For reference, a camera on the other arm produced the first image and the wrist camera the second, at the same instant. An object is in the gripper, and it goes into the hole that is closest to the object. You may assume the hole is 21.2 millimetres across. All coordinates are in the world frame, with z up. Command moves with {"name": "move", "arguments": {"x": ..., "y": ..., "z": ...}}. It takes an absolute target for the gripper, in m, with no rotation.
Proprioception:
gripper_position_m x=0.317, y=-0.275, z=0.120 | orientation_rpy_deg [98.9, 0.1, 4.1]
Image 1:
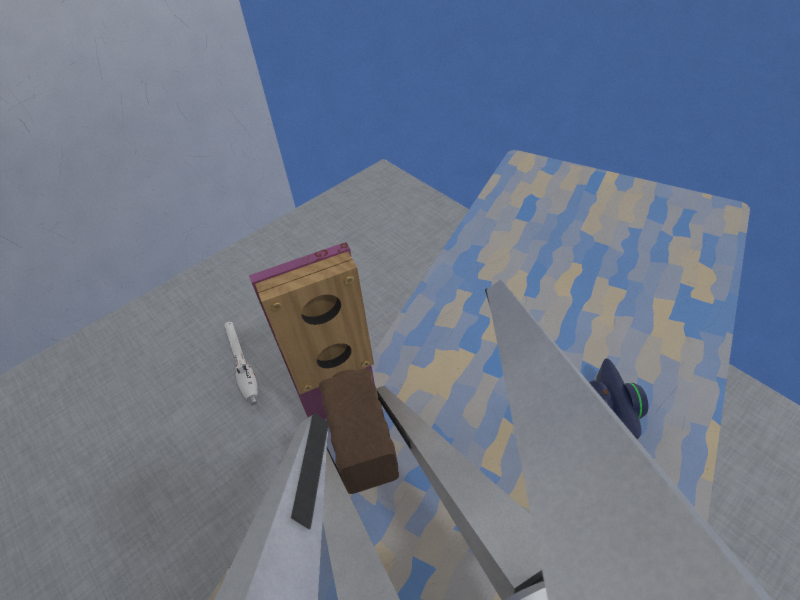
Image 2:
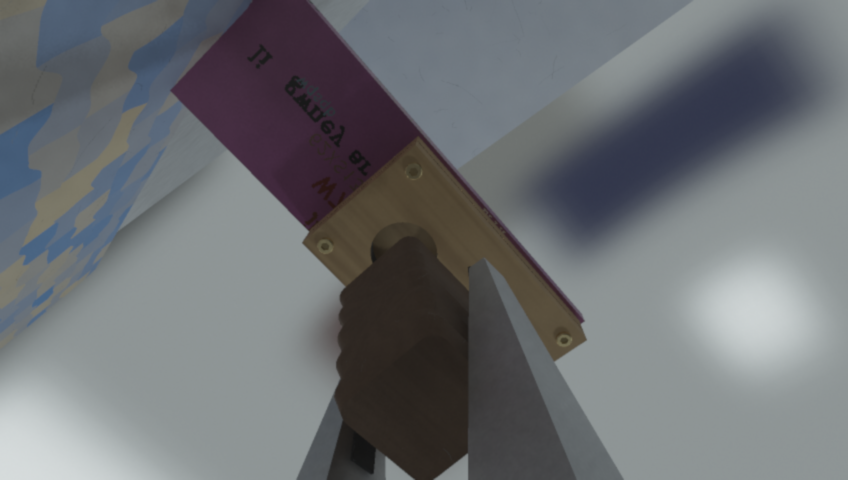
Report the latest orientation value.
[98.9, 0.1, 4.1]

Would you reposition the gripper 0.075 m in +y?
{"name": "move", "arguments": {"x": 0.317, "y": -0.200, "z": 0.120}}
